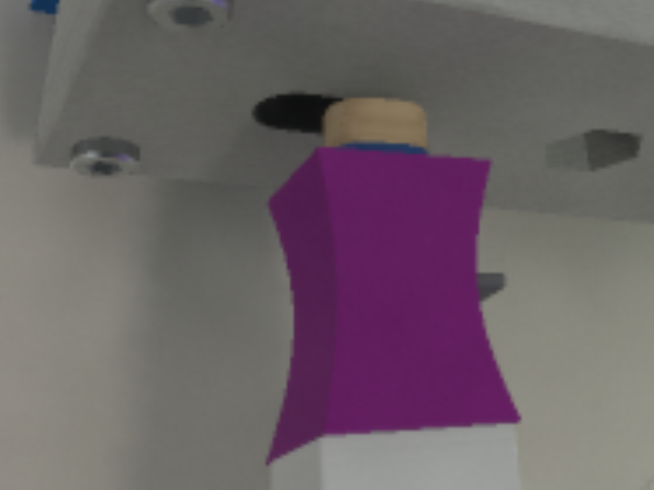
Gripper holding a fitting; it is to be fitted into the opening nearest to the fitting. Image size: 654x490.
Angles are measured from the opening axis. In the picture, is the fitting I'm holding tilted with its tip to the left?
Yes

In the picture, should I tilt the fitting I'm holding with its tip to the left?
No

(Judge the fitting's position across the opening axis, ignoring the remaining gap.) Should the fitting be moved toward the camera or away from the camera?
away from the camera

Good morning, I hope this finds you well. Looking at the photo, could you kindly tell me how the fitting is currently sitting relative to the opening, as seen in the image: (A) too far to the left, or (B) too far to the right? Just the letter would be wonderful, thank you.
B
